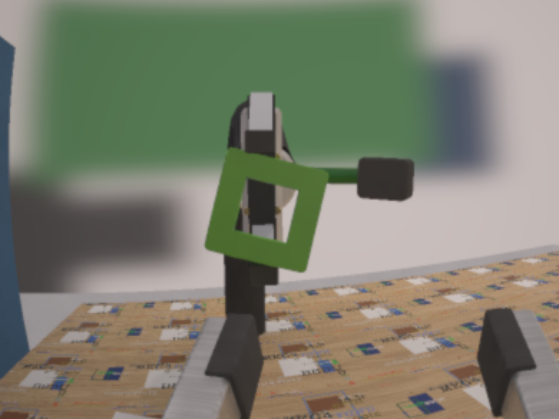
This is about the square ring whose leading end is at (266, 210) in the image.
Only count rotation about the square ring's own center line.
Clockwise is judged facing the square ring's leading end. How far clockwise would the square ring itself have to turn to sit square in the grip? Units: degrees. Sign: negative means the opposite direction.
-15

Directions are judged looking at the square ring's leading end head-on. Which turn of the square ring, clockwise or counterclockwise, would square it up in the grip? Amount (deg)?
15 deg counterclockwise

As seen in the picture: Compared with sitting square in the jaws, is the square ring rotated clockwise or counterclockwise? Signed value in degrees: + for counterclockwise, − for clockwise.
-15

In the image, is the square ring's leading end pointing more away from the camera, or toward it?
toward
